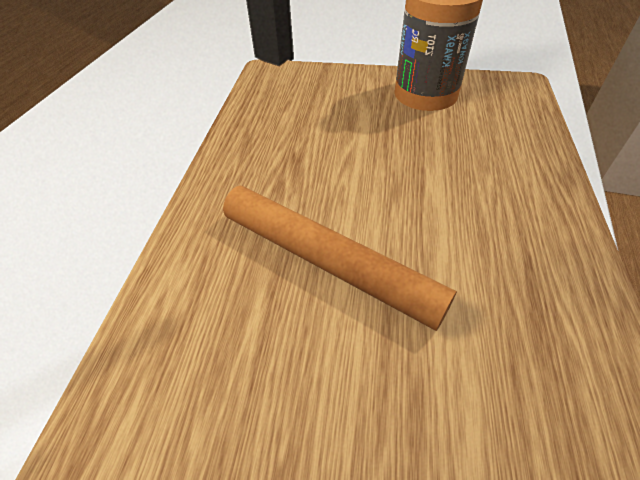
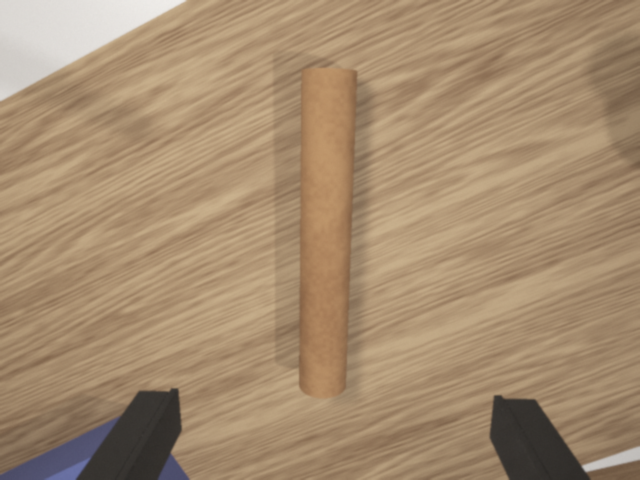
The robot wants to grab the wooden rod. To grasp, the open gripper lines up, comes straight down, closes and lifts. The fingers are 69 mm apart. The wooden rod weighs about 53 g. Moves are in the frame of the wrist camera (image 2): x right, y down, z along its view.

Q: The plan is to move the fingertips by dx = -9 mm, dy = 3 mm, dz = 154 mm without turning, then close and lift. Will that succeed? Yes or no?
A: Yes

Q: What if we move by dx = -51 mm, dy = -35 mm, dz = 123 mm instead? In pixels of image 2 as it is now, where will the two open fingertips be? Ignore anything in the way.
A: [151, 246] and [293, 248]
